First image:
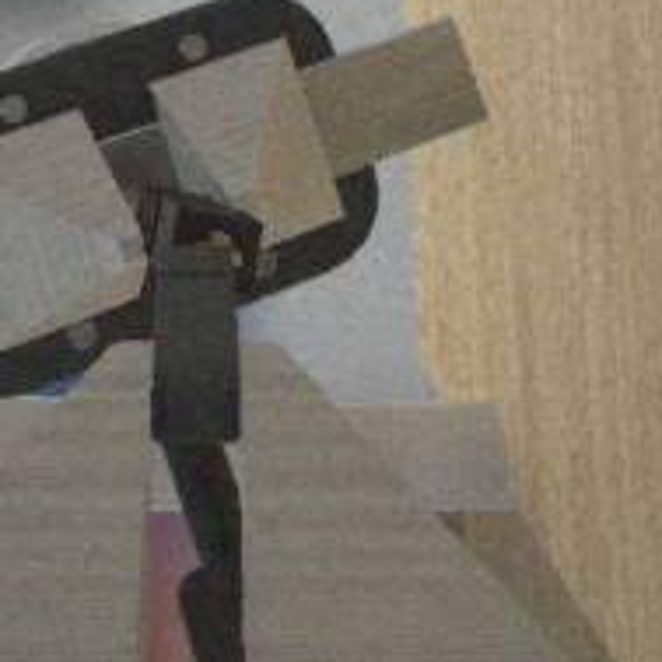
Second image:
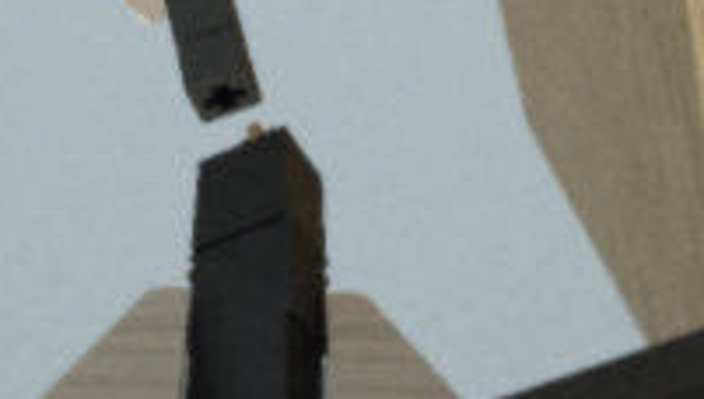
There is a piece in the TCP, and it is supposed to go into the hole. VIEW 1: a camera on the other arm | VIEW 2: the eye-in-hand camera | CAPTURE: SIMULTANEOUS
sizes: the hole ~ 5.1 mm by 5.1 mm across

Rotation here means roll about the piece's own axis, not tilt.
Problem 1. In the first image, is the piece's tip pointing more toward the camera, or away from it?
Toward
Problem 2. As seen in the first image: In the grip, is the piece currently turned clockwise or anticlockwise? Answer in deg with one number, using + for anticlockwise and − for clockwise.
-30.4
